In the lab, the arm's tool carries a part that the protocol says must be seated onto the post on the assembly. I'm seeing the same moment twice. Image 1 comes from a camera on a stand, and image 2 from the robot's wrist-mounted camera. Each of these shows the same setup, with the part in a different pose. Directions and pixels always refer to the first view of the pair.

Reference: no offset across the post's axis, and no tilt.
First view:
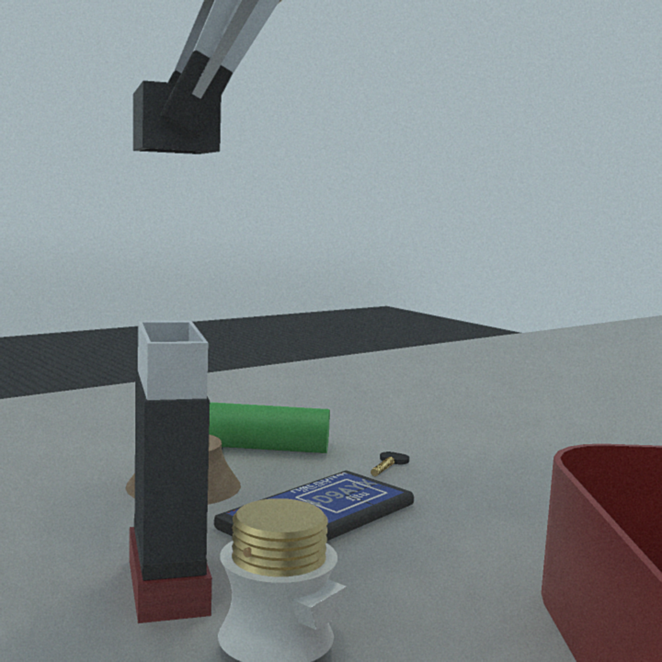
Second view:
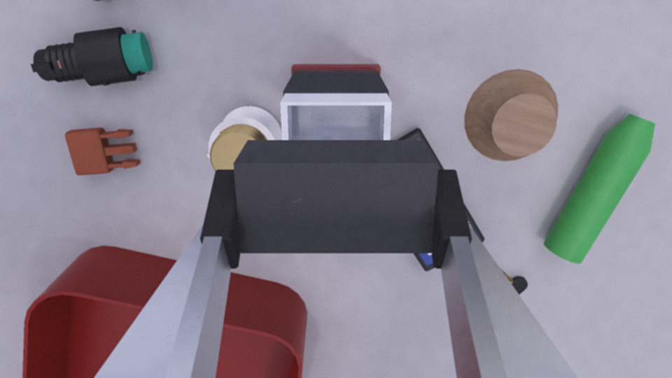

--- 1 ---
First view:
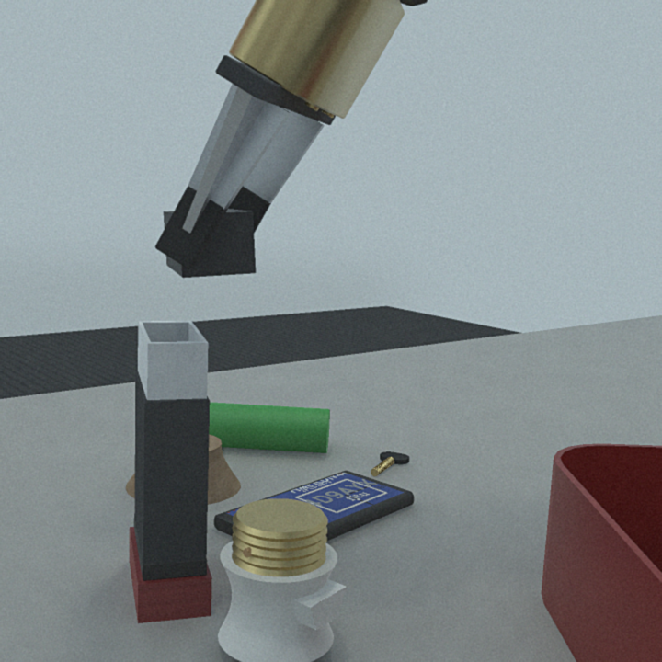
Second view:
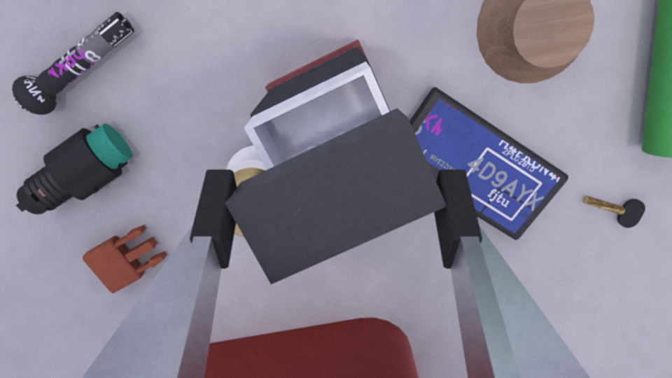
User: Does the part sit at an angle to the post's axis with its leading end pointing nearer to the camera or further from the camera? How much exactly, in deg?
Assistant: 1° nearer
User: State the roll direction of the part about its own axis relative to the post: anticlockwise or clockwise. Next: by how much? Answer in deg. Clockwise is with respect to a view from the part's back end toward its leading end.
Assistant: 0°
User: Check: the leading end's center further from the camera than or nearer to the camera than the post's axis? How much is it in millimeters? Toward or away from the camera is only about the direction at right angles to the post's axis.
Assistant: 1.1 mm further
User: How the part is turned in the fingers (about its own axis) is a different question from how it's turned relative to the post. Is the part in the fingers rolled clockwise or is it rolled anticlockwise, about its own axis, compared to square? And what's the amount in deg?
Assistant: 26° anticlockwise
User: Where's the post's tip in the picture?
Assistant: (171, 331)

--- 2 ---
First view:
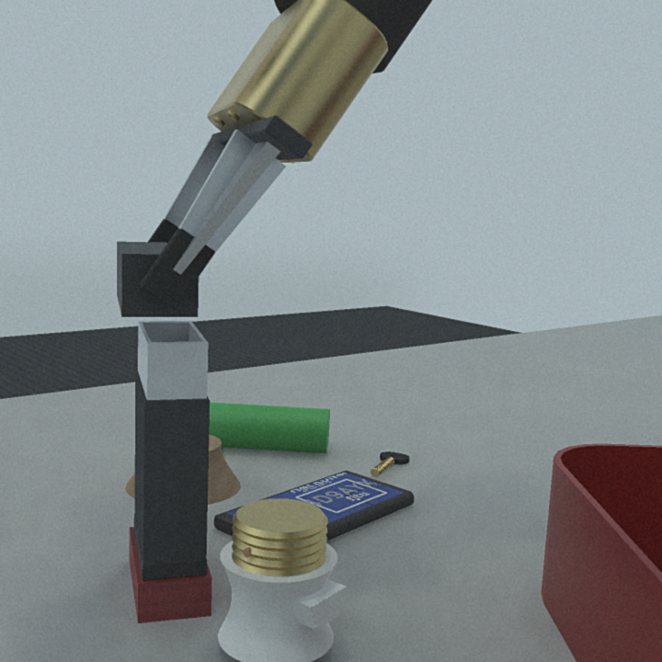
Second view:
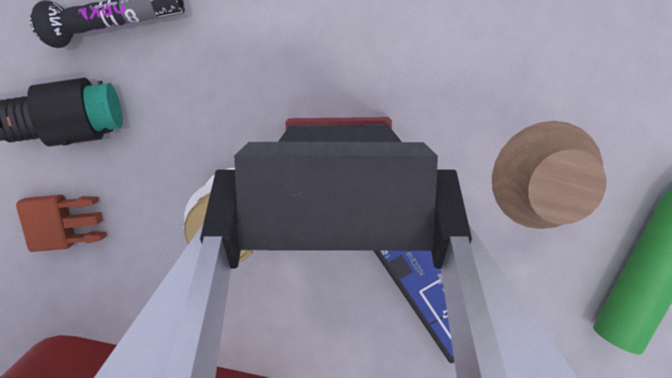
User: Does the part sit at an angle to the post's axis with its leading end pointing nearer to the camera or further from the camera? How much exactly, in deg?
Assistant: 0°
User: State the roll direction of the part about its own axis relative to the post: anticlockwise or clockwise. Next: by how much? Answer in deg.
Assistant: 1° clockwise
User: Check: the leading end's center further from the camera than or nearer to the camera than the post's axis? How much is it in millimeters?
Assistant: 1.9 mm nearer
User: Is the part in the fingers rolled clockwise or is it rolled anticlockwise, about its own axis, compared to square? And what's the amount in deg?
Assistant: 0°
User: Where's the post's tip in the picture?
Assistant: (171, 331)

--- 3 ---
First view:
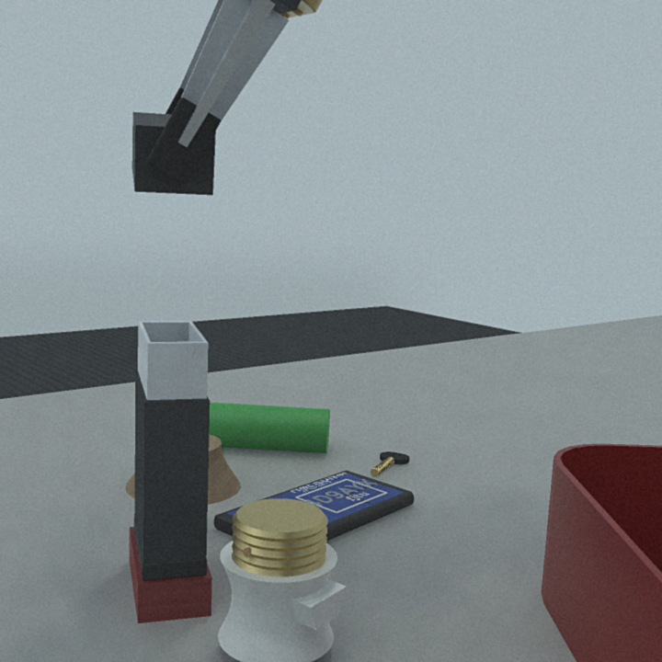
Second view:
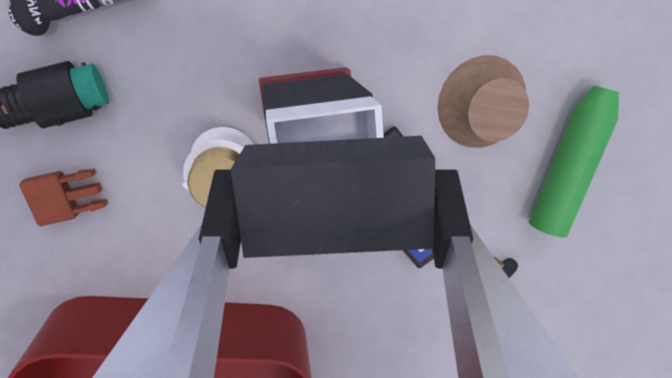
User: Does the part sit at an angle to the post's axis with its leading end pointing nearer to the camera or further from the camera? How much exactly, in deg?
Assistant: 8° further
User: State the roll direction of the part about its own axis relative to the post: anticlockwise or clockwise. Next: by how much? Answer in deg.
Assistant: 3° clockwise
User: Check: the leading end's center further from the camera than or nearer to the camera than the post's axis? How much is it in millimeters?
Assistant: 4.6 mm nearer
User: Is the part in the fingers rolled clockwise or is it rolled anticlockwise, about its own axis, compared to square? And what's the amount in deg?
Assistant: 3° anticlockwise
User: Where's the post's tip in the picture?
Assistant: (171, 331)

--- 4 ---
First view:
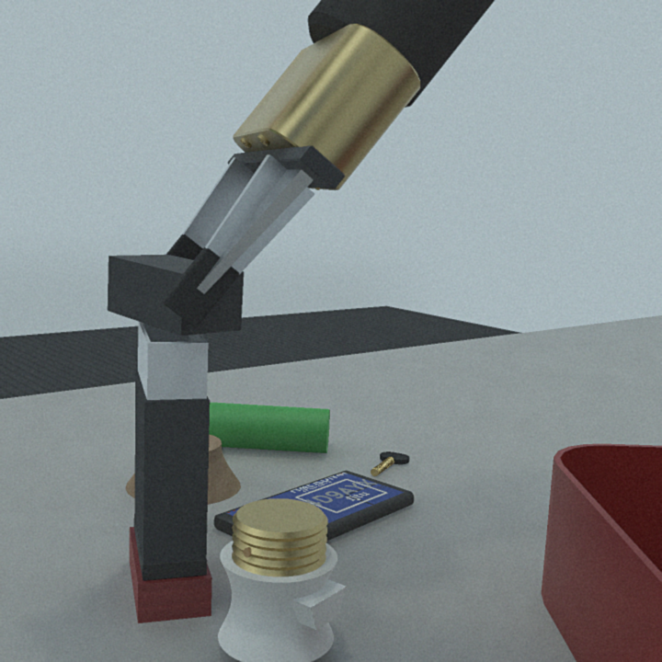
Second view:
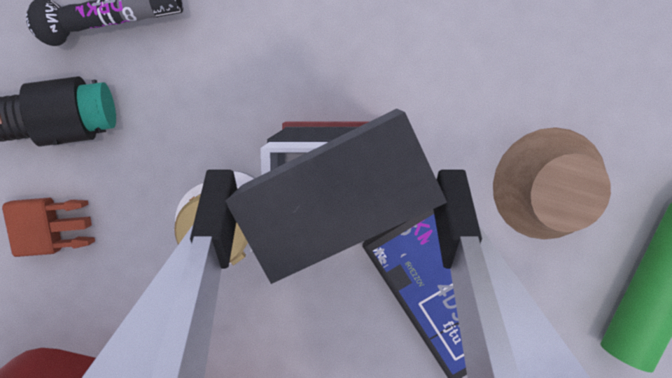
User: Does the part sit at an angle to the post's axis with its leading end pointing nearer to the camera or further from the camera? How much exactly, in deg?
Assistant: 1° further
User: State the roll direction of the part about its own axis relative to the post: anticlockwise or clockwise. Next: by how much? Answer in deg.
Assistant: 26° anticlockwise
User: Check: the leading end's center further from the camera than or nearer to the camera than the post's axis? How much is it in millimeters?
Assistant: 0.1 mm further
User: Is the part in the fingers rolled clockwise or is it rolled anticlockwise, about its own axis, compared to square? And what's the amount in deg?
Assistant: 26° anticlockwise
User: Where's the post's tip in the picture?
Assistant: (171, 331)

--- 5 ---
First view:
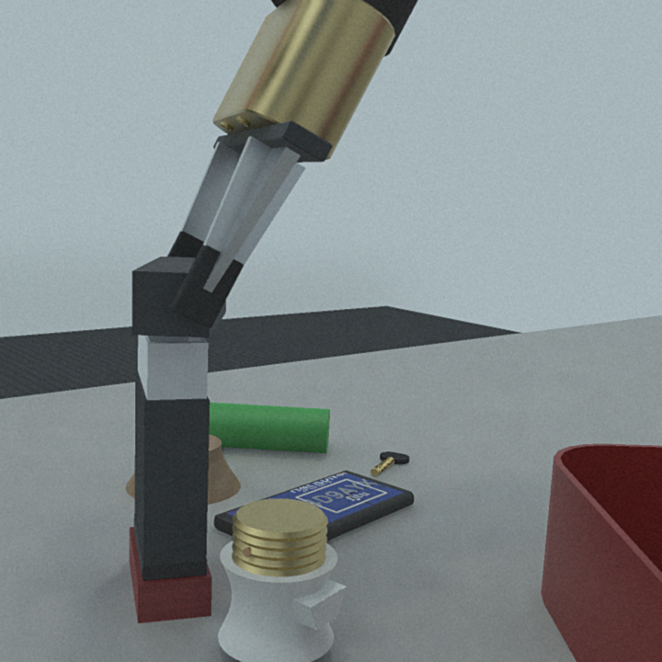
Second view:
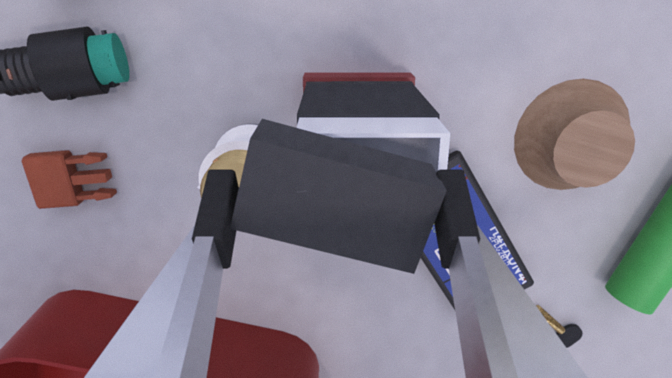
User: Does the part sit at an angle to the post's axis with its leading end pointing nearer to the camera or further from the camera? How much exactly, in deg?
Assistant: 0°
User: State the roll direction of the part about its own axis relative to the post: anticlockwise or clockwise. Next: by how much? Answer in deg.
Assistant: 16° clockwise
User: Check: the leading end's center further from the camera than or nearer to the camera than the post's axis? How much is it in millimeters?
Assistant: 10.6 mm nearer
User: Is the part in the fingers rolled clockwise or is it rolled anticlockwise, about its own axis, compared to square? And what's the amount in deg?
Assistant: 16° clockwise
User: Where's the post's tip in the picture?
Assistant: (171, 331)
